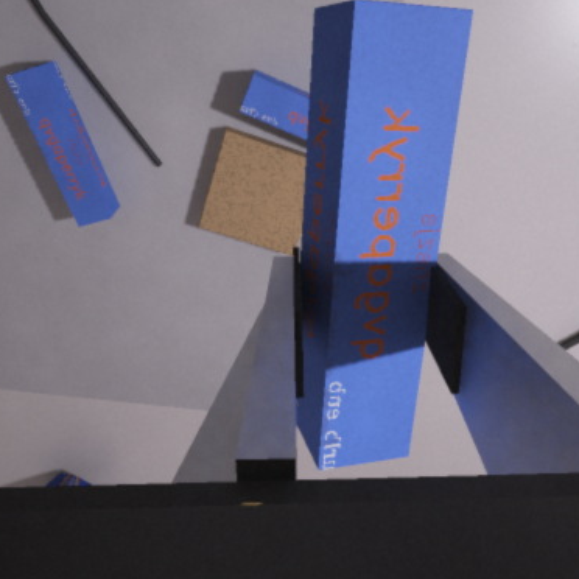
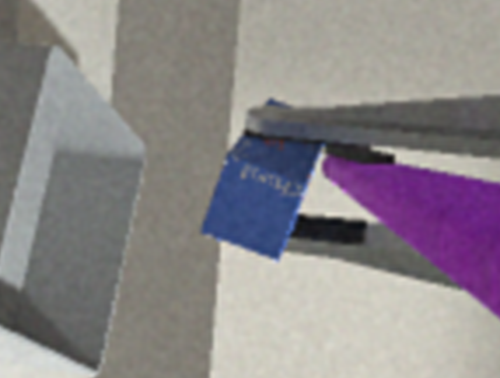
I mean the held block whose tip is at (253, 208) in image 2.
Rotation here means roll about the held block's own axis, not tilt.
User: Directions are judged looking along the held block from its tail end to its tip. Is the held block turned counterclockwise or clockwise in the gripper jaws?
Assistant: counterclockwise

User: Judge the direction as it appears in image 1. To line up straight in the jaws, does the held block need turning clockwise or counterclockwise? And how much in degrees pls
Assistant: clockwise, 15°

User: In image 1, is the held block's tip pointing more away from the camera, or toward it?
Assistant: away

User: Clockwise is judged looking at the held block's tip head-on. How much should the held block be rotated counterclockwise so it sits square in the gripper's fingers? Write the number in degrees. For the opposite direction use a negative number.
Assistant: +15
